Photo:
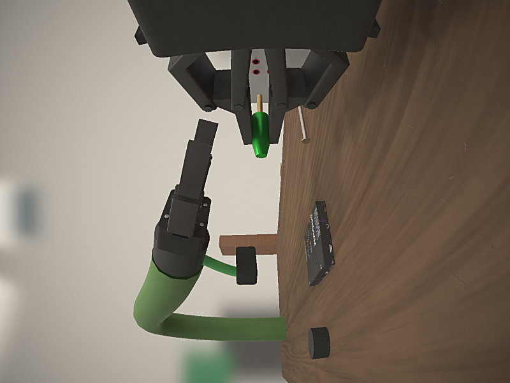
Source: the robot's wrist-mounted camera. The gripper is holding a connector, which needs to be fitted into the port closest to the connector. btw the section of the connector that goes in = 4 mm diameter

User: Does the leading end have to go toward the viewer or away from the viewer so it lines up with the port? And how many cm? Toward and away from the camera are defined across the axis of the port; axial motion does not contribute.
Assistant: away, 0.3 cm

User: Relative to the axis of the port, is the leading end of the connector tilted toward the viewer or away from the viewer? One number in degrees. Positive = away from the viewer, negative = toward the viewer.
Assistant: -3
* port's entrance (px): (256, 72)
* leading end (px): (259, 95)
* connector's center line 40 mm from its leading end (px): (260, 145)
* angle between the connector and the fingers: 90 degrees
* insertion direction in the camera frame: [-0.03, -0.95, 0.32]
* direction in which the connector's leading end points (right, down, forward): [-0.01, -0.96, 0.28]
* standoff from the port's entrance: 2.7 cm
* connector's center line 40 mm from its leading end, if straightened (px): (261, 143)
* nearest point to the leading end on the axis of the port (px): (257, 97)
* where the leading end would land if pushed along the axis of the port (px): (258, 69)
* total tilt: 3 degrees
